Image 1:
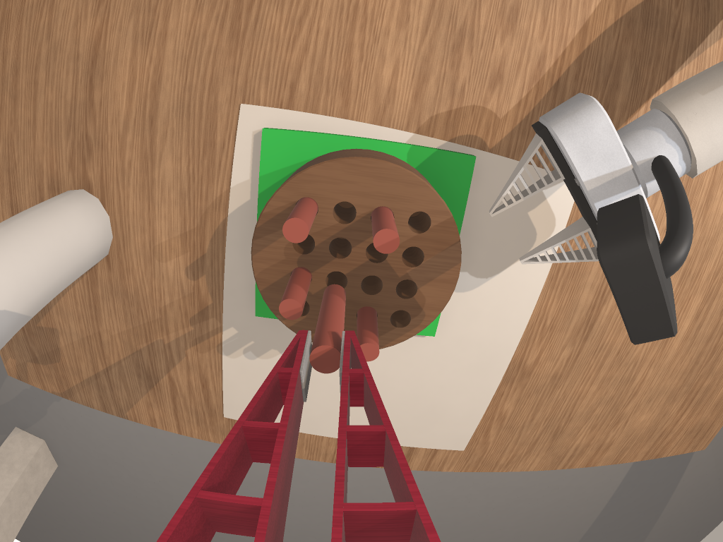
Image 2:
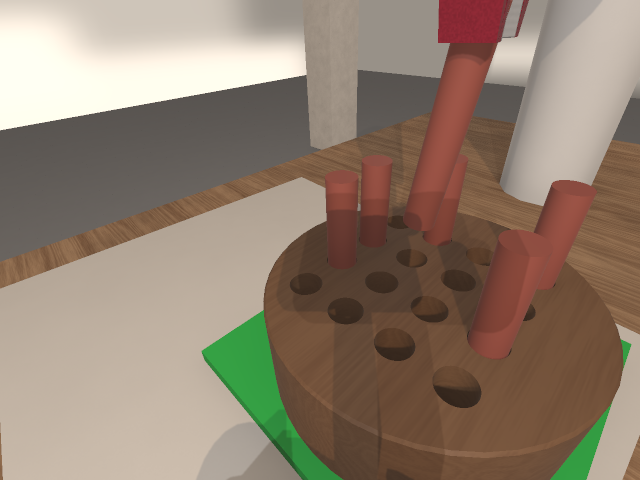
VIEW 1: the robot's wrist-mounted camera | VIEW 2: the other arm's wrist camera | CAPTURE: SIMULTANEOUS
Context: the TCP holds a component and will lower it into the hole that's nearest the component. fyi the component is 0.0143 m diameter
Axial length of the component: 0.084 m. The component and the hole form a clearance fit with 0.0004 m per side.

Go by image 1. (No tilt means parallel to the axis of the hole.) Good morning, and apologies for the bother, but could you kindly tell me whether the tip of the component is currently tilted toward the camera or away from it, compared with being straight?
Away
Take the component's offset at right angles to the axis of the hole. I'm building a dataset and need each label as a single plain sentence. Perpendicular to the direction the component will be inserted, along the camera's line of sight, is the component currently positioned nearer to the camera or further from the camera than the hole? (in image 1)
It is positioned nearer to the camera.
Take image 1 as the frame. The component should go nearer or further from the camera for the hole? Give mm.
Further, 0.9 mm.
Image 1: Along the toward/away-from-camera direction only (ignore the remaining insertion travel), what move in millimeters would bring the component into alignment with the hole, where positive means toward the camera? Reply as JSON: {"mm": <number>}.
{"mm": -0.9}
